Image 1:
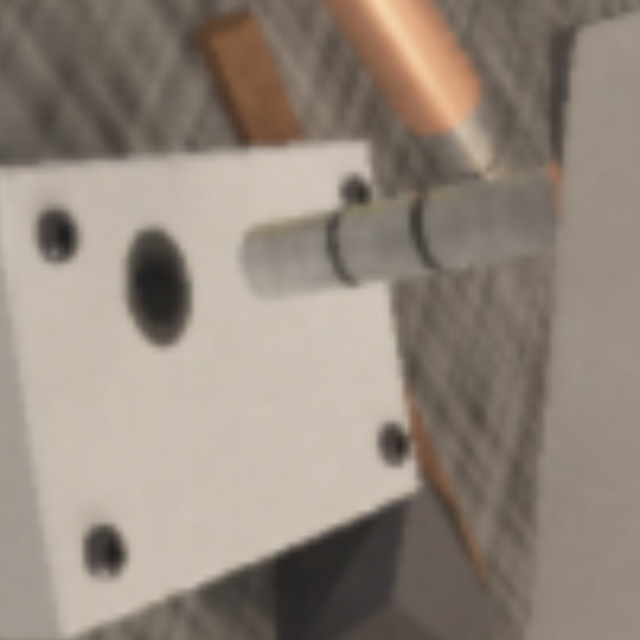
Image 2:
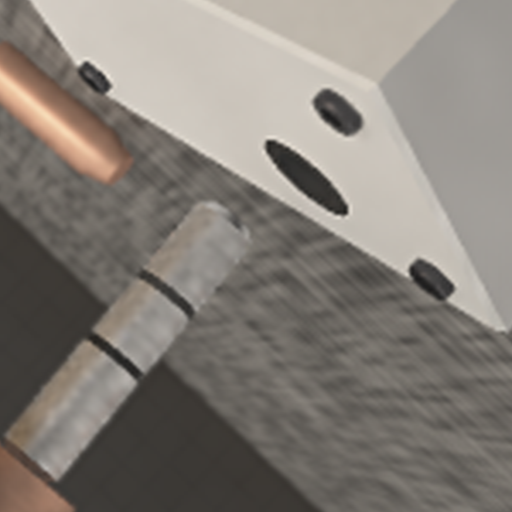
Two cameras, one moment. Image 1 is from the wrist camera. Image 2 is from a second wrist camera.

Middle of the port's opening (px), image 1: [158, 287]
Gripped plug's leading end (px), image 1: [253, 265]
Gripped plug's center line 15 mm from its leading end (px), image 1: [414, 235]
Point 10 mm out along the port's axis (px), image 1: [264, 275]
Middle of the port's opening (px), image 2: [305, 177]
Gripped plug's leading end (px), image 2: [229, 217]
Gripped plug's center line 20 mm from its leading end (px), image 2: [93, 382]
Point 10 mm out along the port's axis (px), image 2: [231, 255]
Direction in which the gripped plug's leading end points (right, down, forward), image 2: [0.65, -0.76, 0.08]
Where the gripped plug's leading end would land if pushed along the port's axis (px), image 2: [279, 165]
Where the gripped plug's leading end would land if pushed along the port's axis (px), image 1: [182, 273]
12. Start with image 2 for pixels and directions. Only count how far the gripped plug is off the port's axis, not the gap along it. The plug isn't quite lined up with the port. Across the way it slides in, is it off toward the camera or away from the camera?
away
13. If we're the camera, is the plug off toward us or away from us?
away from us
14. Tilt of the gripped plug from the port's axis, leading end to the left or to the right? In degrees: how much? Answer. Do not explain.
Left, 4 degrees
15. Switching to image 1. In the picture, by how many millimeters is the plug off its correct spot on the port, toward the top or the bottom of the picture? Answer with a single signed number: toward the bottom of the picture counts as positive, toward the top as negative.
-1 mm
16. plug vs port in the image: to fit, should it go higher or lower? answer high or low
low
